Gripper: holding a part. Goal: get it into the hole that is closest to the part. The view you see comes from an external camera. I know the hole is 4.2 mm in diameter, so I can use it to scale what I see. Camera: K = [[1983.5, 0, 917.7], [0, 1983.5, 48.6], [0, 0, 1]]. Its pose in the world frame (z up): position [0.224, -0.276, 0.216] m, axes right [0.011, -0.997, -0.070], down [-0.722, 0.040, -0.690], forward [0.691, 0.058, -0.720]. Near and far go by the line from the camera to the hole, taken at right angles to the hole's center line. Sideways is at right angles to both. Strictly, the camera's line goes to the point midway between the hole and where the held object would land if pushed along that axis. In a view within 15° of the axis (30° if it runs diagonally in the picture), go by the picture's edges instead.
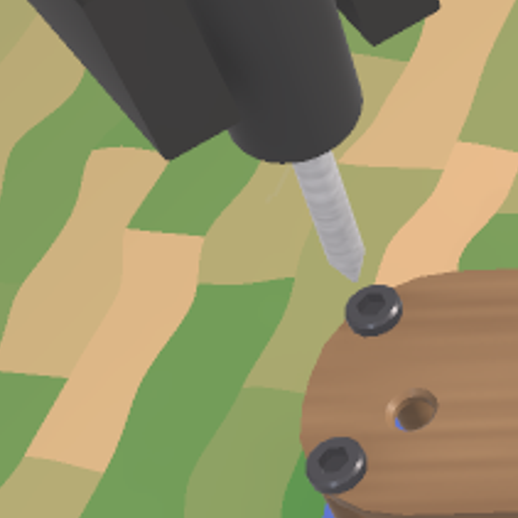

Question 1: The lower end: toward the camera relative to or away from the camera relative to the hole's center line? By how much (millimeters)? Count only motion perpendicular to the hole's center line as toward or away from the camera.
away, 1 mm
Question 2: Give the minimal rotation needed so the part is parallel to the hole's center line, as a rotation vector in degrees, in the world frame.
[-7, 8, 0]
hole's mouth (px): [411, 410]
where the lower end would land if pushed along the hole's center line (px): [411, 405]
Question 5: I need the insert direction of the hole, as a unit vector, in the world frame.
[0.00, 0.00, -1.00]
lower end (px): [355, 280]
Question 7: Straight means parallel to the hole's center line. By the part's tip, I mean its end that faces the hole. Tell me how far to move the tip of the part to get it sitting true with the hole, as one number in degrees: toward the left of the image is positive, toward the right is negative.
-2.4°
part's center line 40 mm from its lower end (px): [267, 32]
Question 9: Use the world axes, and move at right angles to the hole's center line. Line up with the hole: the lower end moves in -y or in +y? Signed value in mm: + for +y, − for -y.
0
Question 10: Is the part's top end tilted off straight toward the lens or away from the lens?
Toward the lens, 10.4 degrees.
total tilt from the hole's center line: 10.7°
